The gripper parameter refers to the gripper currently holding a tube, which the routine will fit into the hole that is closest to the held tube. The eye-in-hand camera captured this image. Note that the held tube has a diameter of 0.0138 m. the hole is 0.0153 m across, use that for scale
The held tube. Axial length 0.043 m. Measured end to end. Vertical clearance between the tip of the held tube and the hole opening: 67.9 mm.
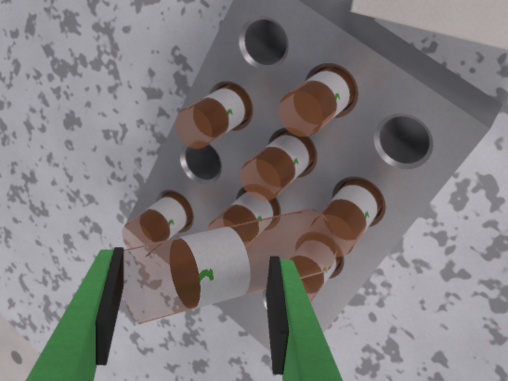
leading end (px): (318, 239)
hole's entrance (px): (402, 141)
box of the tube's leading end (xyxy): [302, 211, 336, 268]
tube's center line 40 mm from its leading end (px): (147, 282)
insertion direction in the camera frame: [0.50, -0.29, 0.82]
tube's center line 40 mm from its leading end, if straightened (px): (228, 349)
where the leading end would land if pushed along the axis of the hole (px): (403, 135)

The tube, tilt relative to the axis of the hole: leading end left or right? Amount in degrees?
right, 31.5 deg

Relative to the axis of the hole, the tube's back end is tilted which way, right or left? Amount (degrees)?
left, 31.5 deg

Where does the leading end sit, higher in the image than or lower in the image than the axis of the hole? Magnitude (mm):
higher, 1.9 mm

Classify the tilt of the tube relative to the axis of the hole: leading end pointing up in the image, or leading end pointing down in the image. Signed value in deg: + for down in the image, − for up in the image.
3.4

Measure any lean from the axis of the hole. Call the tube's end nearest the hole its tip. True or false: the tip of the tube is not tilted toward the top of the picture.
True
